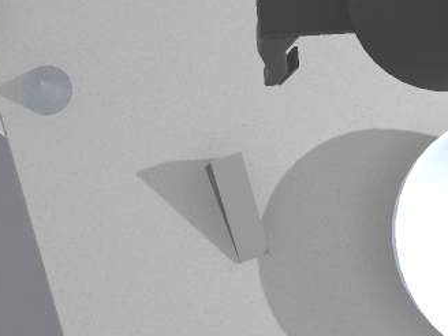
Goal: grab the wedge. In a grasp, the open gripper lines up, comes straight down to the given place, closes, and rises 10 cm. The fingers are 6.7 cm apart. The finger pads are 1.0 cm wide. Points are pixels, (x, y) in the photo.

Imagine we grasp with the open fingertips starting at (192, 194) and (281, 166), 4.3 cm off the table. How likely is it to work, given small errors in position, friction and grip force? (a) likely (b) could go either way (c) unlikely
c
